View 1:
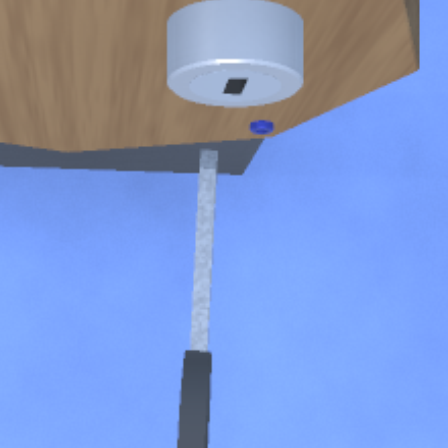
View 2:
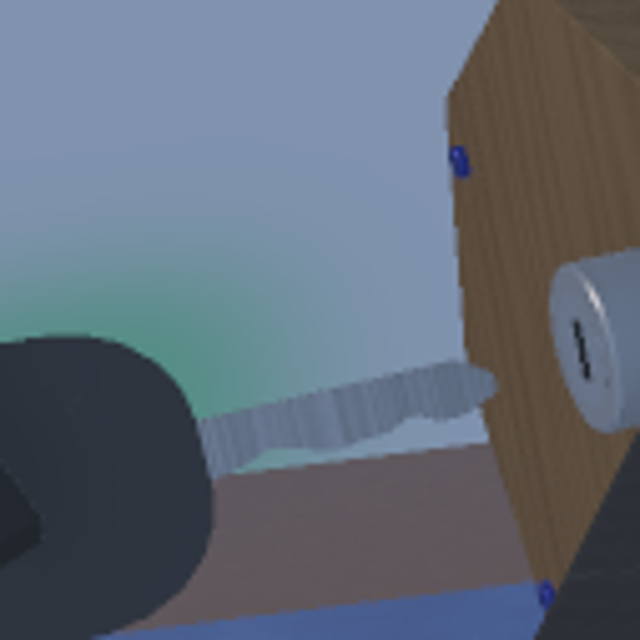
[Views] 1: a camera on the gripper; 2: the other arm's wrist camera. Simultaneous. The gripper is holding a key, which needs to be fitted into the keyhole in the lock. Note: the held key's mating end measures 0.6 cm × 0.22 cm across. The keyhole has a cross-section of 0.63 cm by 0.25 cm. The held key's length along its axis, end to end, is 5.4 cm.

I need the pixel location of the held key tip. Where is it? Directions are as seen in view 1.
(209,152)
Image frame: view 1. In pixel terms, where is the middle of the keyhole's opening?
(235,86)
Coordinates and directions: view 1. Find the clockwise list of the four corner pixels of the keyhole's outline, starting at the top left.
(228,77), (248,78), (240,94), (222,93)
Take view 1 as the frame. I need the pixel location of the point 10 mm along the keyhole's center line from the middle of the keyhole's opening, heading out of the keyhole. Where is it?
(234,162)
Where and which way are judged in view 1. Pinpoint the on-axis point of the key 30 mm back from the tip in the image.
(197,380)
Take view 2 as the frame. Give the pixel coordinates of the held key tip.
(492,381)
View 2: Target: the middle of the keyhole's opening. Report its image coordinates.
(582,350)
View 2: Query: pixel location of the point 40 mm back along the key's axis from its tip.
(33,494)
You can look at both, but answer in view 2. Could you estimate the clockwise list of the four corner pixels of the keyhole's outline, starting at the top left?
(572,318), (580,321), (592,381), (583,378)
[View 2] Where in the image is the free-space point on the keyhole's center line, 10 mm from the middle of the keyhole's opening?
(482,375)
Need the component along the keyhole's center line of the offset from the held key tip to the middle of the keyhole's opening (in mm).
8.3 mm
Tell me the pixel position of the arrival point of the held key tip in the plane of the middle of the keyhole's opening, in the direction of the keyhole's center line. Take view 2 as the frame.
(574,361)
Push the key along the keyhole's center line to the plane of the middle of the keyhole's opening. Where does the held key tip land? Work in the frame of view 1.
(209,89)
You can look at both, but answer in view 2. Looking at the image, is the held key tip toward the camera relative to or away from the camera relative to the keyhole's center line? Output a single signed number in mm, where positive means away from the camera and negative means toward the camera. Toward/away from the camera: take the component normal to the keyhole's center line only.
3.4
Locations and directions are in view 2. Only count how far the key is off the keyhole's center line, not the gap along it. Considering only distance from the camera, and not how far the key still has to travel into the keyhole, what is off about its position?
It is too far from the camera
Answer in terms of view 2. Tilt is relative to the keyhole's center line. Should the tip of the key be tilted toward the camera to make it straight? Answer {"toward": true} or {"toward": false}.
{"toward": false}
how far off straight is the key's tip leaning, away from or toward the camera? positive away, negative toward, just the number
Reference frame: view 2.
-3°
